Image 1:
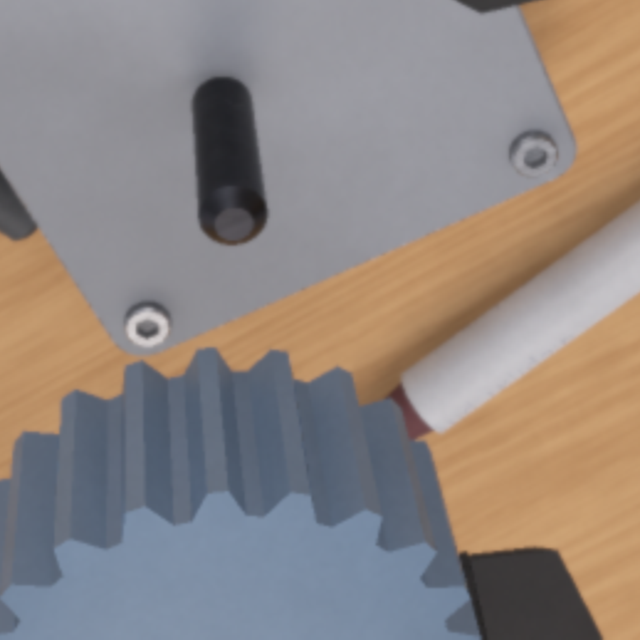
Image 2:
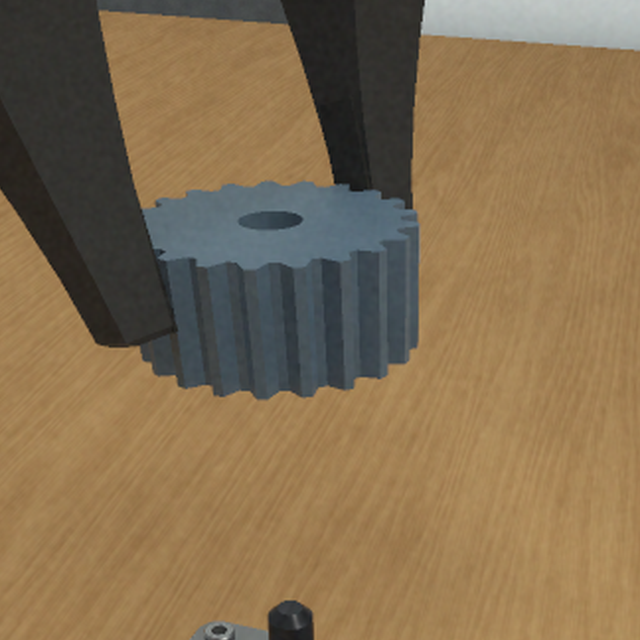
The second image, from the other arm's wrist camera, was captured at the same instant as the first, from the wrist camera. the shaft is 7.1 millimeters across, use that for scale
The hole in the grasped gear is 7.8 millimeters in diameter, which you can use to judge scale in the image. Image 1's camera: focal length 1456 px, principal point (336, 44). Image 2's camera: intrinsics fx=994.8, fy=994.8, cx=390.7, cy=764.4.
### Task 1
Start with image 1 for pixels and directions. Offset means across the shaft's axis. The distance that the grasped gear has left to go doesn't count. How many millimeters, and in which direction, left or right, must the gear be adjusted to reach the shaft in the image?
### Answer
4 mm, right
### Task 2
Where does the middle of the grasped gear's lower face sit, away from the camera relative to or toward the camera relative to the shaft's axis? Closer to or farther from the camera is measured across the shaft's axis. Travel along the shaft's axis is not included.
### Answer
Away
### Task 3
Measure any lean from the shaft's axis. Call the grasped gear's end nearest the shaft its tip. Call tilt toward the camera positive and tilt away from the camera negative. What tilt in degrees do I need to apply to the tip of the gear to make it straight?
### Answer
-2°
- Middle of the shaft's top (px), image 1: (234, 224)
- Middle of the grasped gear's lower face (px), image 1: (215, 529)
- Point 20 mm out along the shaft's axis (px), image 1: (246, 346)
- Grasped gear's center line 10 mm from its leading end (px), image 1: (223, 635)
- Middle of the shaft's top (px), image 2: (289, 607)
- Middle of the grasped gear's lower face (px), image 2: (280, 341)
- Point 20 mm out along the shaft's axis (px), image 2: (284, 488)
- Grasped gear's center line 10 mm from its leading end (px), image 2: (273, 258)
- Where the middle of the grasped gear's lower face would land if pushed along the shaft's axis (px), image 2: (291, 589)
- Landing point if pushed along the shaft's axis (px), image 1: (199, 253)
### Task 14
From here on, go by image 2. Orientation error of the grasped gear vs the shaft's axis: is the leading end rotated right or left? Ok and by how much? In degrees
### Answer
2° right
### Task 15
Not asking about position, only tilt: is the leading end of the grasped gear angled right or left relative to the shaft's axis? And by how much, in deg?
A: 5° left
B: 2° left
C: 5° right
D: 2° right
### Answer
D
